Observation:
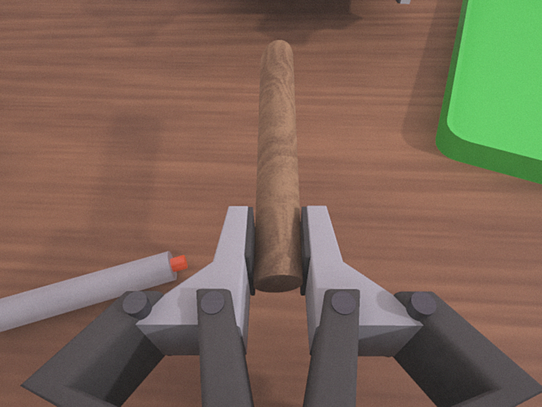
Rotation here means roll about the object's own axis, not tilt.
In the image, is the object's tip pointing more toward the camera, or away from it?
away
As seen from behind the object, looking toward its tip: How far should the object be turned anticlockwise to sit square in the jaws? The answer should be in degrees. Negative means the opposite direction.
13.0
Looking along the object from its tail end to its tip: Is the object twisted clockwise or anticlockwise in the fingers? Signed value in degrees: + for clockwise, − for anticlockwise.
13.0
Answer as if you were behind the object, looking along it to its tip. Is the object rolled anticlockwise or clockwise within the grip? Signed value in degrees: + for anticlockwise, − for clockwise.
-13.0
